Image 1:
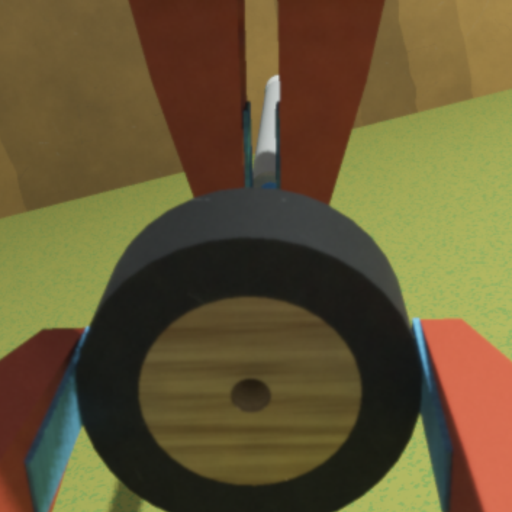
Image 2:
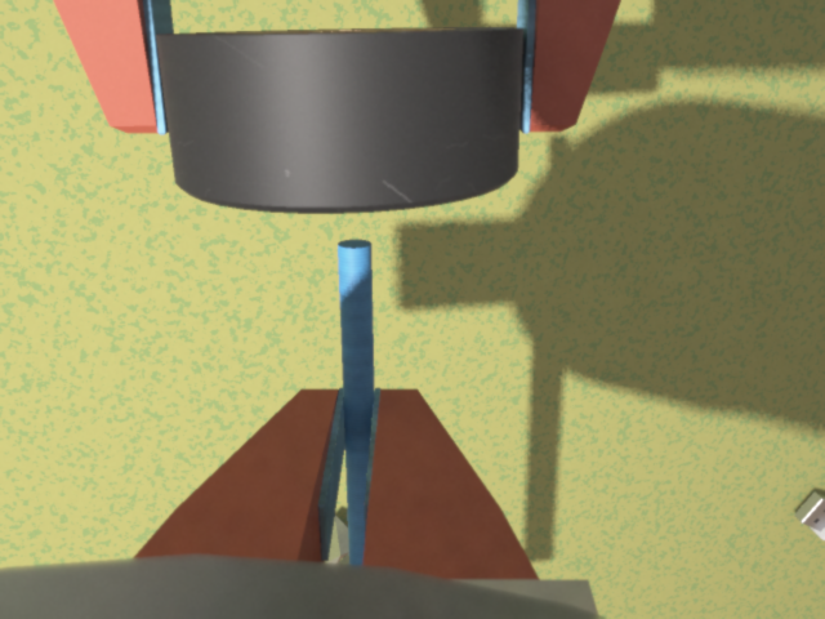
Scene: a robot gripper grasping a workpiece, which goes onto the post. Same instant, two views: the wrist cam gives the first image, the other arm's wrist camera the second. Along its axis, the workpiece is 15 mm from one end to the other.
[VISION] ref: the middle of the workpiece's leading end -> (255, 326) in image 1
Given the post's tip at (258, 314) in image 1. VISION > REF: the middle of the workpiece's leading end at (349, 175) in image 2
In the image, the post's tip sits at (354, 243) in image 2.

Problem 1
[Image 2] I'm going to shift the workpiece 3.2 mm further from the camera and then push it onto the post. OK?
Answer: Yes. It's already straight, so go ahead.
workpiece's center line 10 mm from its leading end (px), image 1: (252, 370)
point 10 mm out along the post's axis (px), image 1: (254, 354)
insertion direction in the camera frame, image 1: [-0.02, -0.39, 0.92]
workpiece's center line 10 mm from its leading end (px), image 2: (345, 81)
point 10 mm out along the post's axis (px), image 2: (352, 158)
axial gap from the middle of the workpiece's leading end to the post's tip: 8.7 mm
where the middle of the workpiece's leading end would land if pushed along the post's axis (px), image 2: (351, 251)
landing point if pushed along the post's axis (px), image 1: (258, 293)

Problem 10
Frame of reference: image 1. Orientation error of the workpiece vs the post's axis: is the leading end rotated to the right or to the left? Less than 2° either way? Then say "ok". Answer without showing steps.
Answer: ok
